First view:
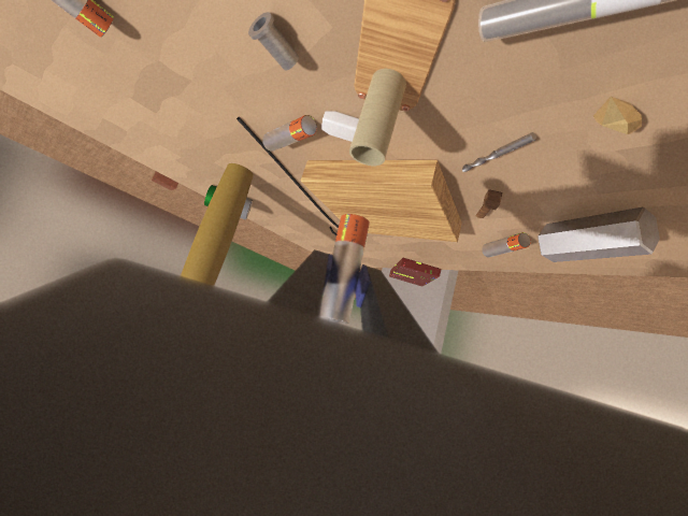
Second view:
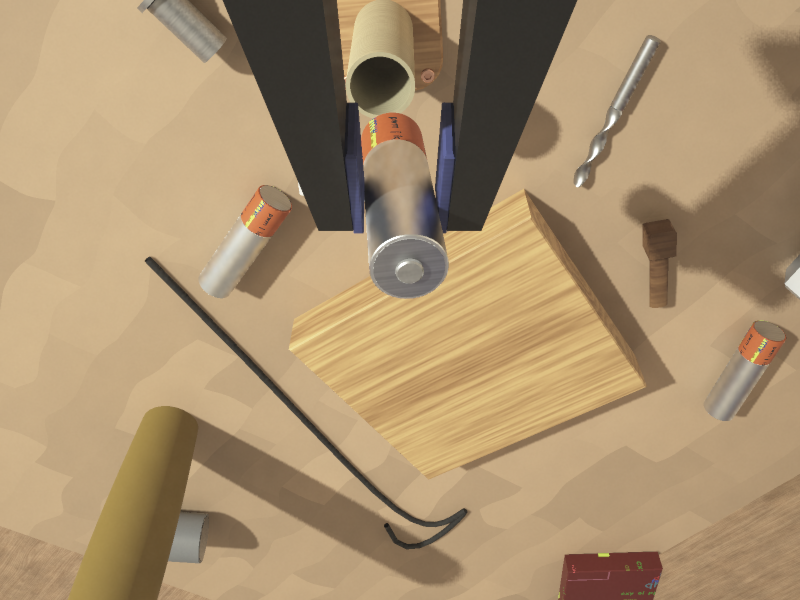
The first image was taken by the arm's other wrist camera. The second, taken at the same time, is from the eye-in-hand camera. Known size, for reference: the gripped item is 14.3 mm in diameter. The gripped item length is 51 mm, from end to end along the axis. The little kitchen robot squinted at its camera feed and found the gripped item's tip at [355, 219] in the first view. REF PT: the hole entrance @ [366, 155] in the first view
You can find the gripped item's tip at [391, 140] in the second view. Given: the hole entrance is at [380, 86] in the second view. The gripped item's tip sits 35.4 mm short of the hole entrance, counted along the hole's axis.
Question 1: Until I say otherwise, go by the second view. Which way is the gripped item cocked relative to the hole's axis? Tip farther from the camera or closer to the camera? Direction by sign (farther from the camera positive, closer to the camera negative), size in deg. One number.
0
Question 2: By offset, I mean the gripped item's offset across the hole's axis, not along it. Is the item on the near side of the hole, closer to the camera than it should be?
Yes
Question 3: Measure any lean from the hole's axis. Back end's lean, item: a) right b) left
a
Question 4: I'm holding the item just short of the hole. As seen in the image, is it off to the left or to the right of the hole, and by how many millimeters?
To the right, 3 mm
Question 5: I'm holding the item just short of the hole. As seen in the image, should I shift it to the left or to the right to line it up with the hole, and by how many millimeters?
To the left, 3 mm
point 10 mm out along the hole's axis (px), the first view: [361, 172]
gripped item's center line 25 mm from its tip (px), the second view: [399, 196]
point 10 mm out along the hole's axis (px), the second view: [379, 101]
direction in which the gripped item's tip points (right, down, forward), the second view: [-0.07, -0.63, 0.77]
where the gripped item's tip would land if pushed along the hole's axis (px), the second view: [392, 81]
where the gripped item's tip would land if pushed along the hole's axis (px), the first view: [373, 156]
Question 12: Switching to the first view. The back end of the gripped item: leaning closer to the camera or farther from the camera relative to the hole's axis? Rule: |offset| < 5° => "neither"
neither
